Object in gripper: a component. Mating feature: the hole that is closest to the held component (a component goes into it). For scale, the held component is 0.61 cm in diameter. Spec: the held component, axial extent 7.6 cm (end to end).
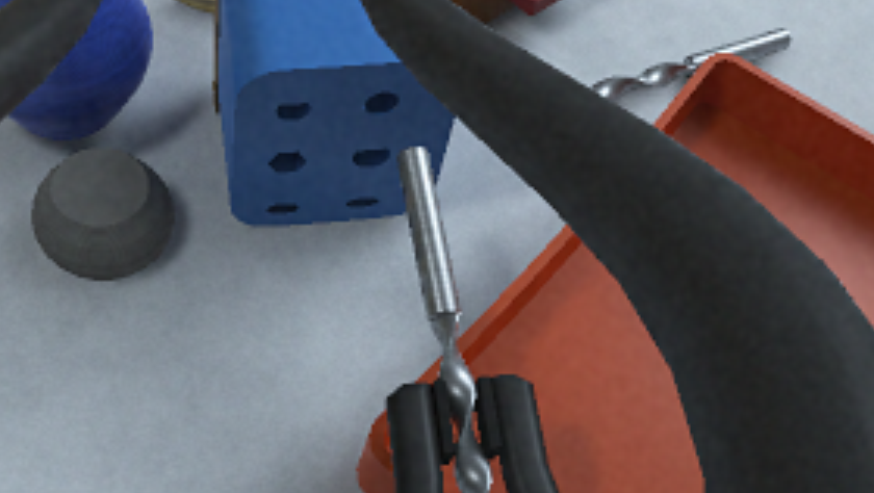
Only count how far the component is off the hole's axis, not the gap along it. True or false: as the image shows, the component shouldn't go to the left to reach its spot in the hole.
False
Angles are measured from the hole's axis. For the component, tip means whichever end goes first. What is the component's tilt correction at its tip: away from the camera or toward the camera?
The tip needs 10° away from the camera.
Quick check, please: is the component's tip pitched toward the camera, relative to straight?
Yes
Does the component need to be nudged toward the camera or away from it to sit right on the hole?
Toward it
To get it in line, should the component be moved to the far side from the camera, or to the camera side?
To the camera side, 4 mm.
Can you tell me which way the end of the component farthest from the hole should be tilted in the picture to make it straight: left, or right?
Right
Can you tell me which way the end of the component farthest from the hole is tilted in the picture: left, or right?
Left
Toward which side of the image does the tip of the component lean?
Right
